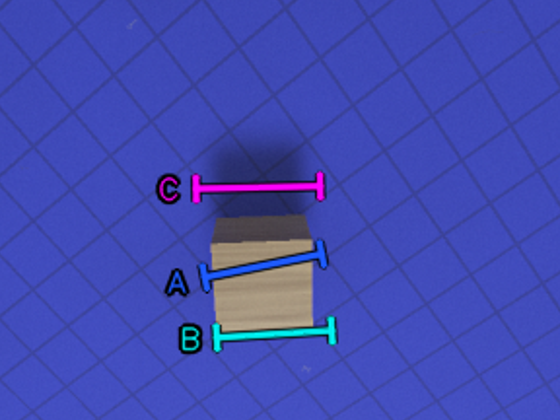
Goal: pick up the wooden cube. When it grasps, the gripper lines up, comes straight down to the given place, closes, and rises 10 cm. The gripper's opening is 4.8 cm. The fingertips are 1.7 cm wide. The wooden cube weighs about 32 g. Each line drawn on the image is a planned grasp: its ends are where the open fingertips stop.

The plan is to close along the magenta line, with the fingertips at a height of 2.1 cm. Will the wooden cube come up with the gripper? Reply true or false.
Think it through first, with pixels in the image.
Open fingertips: (196, 188) and (320, 186)
Way in: clear.
Between the pads: nothing. They close 0.8 cm to the side of it.
Answer: false
